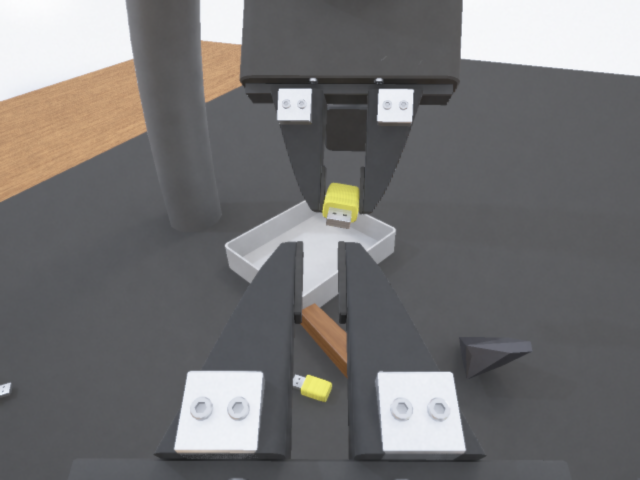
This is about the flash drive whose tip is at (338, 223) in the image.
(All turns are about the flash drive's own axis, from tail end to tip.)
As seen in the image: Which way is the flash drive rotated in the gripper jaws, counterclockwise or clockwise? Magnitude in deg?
clockwise, 9°
